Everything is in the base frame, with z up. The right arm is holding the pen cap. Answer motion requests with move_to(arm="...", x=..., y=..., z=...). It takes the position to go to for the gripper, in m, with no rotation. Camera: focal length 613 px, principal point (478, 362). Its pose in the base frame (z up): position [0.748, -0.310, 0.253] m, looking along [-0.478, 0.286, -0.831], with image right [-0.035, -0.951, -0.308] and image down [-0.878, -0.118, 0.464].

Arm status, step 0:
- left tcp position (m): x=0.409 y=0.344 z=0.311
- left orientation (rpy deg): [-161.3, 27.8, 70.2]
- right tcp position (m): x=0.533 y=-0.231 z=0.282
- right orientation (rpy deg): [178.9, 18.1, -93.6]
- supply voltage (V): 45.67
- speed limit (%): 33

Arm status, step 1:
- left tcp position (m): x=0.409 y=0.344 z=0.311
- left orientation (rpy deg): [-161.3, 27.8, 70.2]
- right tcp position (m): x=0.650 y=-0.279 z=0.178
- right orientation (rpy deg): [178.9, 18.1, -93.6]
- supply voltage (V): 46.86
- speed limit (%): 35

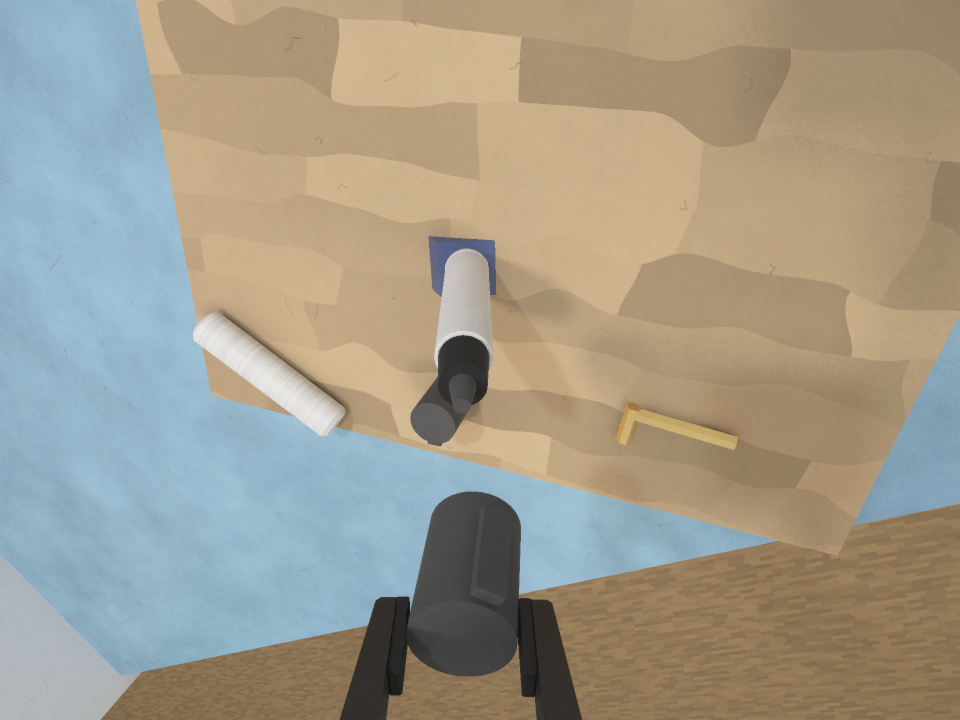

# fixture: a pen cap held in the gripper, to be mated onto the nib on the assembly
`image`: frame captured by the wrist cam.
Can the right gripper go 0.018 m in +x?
move_to(arm="right", x=0.668, y=-0.279, z=0.178)

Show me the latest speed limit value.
35%
